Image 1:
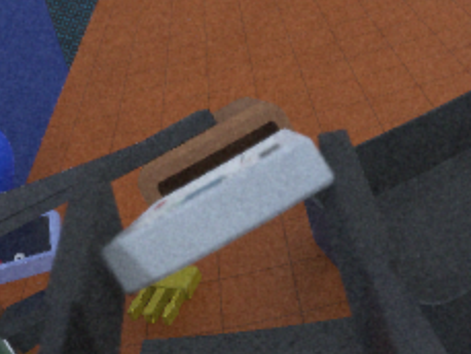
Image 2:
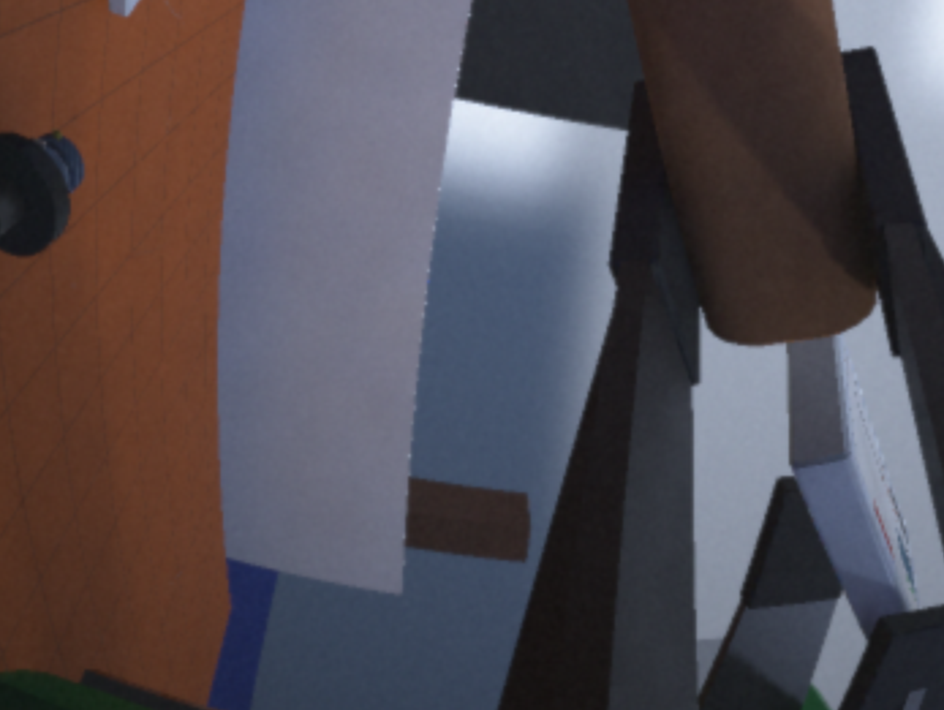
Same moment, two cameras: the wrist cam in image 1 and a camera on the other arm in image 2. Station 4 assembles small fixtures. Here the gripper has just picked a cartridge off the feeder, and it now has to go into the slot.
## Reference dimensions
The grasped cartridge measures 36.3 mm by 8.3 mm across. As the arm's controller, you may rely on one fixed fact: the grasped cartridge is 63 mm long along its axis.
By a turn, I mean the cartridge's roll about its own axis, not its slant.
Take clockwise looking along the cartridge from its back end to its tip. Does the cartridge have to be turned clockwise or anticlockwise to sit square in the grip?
Clockwise

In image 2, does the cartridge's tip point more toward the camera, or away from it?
Toward

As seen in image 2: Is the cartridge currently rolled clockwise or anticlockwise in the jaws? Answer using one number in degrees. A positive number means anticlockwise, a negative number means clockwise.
-22
